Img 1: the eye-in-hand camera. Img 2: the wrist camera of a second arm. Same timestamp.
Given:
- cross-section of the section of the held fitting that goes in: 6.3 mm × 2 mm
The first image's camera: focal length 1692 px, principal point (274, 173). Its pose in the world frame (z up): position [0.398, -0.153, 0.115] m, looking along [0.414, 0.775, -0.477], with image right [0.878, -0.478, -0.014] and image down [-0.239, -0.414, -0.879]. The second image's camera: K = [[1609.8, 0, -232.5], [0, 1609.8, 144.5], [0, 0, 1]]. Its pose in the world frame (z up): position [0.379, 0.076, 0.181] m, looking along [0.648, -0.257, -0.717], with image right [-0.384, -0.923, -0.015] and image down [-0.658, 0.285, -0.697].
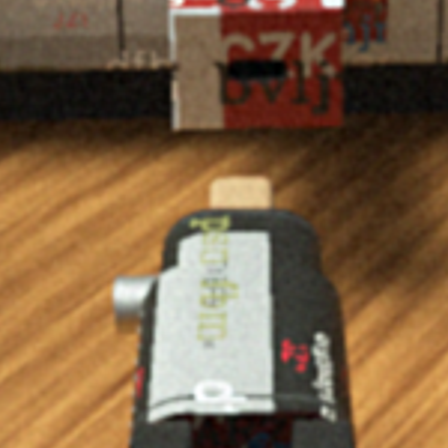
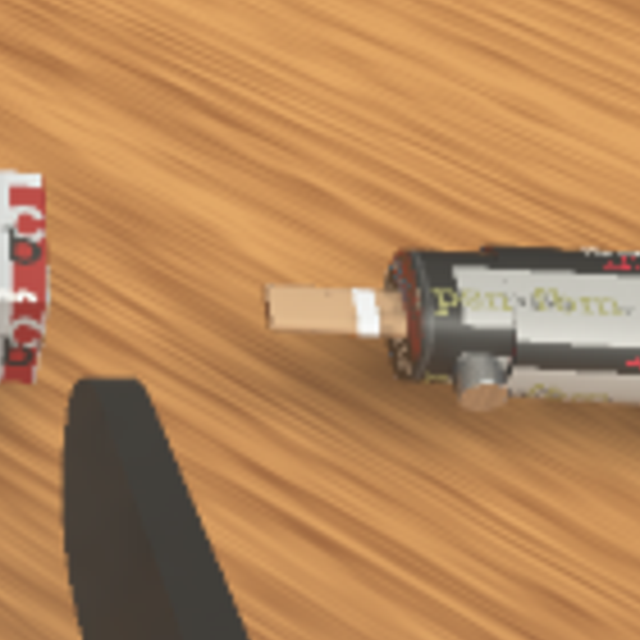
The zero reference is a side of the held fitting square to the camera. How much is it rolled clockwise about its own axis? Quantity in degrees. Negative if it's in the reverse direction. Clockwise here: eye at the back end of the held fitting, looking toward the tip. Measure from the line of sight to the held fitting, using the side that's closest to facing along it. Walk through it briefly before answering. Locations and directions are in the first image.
Across its tip, its midline runs from (211, 186) to (273, 186)
Square to the camera, that would run from (211, 186) to (273, 186)
So it's rolled about 0°
=> 0
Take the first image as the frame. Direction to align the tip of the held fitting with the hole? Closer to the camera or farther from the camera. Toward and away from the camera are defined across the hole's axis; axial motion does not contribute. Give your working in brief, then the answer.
The first image: tip at (242, 186), hole at (257, 69)
The second image: tip at (266, 306), hole at (40, 278)
Let g be the gap along the axis, d the offset away from the first image's camera, and s the offset to the right in the first image
s ≈ -1.8 mm
In the first image it looks 11.7 mm out along the axis: 0.42 g + 0.91 d + 0.01 s = 11.7
In the second image it looks 26.1 mm out along the axis: 0.99 g - 0.08 d - 0.07 s = 26.1
Solving: g = 26.3 mm, d = 0.7 mm
=> closer
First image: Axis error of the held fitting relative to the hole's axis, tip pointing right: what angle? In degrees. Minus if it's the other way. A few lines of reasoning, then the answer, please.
Tip at (242, 186)
30 mm back along its center line: (242, 355)
If it were straight, that would be at (243, 357)
The difference has a component of 0.7 px left
At about 11.73 px/mm, that's 0.7 / 11.73 = 0.1 mm
Its back end leans asin(0.1 / 30) = 0° that way
=> 0
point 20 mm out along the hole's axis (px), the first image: (259, 151)
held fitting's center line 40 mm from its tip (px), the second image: (623, 326)
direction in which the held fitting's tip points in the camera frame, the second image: [-1.00, -0.05, 0.07]
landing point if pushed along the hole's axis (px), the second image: (39, 294)
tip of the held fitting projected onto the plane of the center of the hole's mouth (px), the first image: (241, 76)
